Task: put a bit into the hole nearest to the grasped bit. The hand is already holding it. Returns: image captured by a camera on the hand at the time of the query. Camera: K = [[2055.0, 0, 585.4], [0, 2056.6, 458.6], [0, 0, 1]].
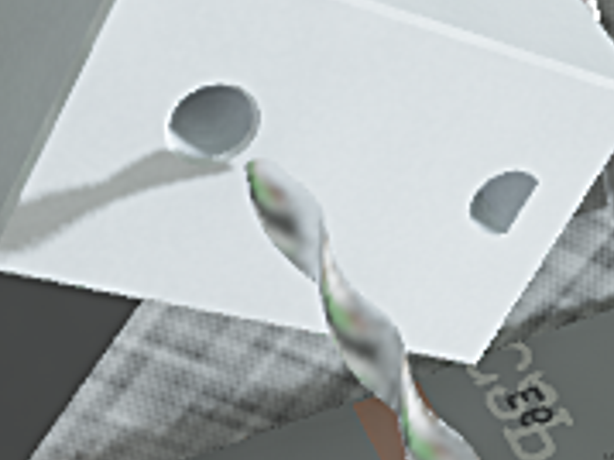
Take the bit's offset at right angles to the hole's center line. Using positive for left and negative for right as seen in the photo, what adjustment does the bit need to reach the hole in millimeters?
+1.9 mm
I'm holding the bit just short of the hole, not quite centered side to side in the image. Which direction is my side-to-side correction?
Leftward.
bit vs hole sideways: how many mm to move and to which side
1.9 mm, left
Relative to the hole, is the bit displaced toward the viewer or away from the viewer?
Away from the viewer
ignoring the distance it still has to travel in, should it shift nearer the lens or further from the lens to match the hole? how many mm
nearer the lens, 4.2 mm
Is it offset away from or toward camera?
Away
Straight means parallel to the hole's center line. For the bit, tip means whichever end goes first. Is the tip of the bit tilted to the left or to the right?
The tip is tilted to the left.
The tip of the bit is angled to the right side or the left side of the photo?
It is angled to the left side.
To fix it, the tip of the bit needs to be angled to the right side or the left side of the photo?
It needs to be angled to the right side.
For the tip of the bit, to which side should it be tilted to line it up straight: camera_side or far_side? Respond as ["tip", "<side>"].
["tip", "far_side"]
